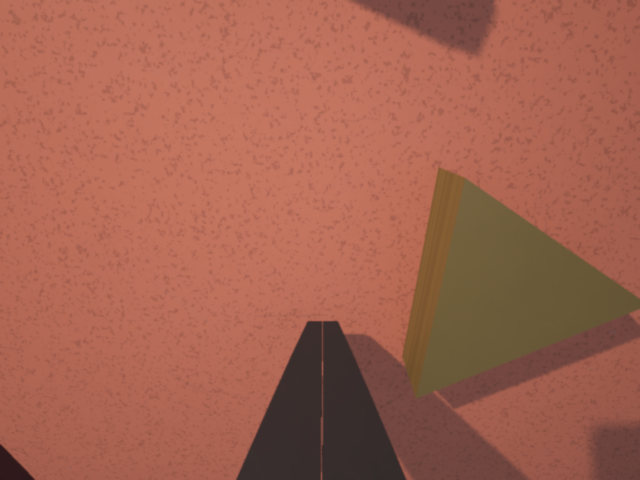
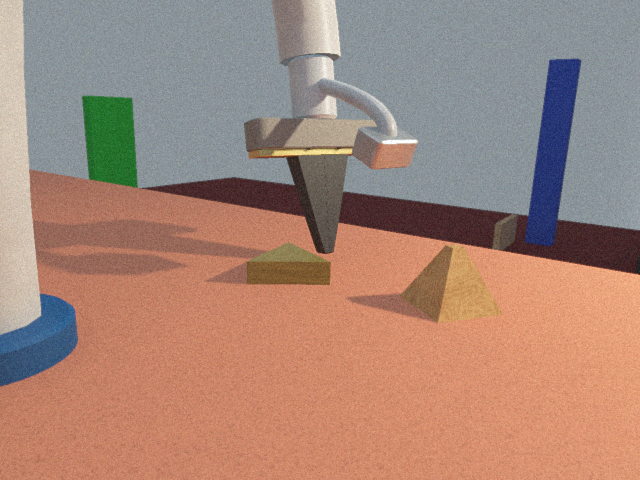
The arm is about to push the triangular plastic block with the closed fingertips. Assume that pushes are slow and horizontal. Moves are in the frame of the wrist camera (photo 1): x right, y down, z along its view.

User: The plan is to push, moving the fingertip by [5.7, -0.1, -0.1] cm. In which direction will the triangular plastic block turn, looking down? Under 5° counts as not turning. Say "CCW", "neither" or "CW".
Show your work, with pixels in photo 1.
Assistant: The push goes from [322, 333] to [494, 331].
In photo 1, it goes mostly right.
The center of mass is at [490, 287].
The push's line passes below the center of mass.
Pushing right, below the center of mass, turns it counterclockwise.
Answer: CCW
